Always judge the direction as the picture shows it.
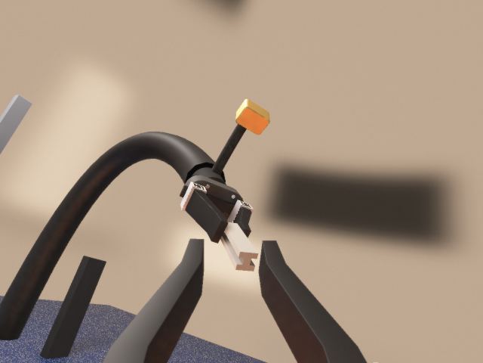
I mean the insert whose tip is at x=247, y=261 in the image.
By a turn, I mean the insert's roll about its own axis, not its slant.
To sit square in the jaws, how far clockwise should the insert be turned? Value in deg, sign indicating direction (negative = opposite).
12.0
